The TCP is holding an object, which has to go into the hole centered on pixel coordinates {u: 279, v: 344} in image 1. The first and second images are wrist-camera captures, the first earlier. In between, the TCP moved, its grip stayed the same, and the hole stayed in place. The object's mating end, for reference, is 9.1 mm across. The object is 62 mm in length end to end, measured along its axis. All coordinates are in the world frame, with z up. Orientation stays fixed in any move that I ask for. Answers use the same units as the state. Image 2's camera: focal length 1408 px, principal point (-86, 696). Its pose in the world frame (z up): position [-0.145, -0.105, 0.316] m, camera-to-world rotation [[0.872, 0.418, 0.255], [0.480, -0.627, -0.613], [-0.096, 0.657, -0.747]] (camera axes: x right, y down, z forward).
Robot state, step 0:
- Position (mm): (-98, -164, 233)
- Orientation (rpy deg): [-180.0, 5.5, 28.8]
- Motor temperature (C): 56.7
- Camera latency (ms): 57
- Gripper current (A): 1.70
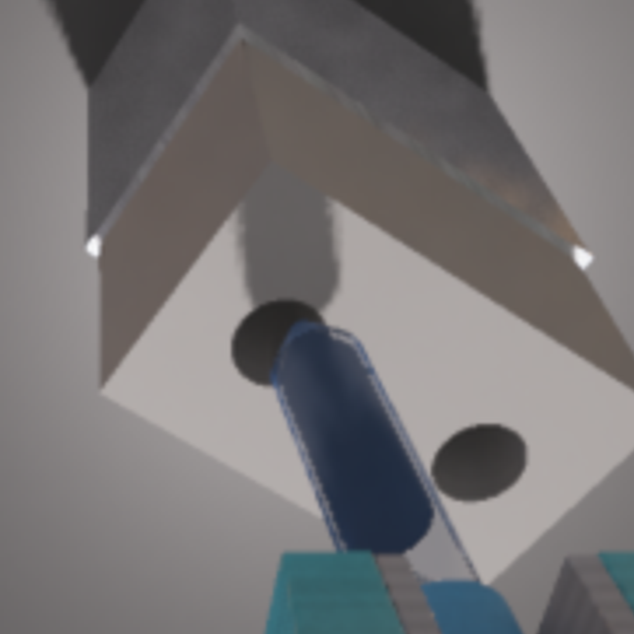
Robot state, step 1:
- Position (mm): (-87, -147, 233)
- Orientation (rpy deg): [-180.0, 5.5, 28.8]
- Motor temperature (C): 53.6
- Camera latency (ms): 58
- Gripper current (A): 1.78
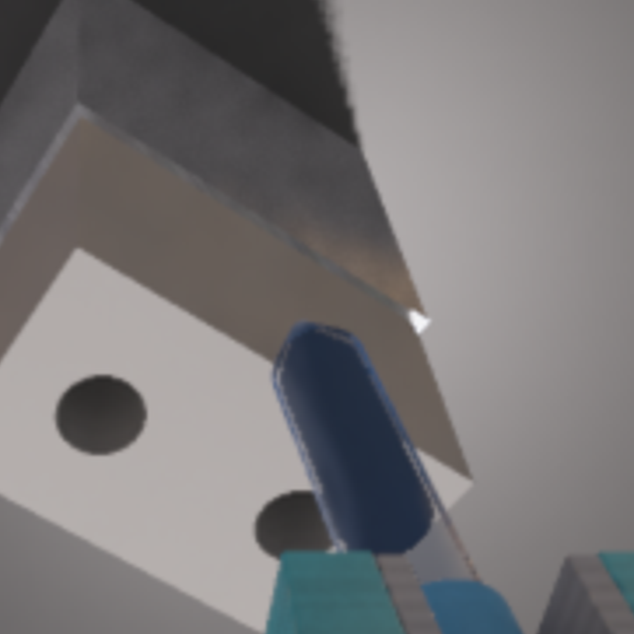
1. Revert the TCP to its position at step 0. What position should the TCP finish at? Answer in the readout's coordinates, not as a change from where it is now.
(-98, -164, 233)

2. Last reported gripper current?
1.78 A

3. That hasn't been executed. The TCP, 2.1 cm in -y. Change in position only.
(0, -21, 0)
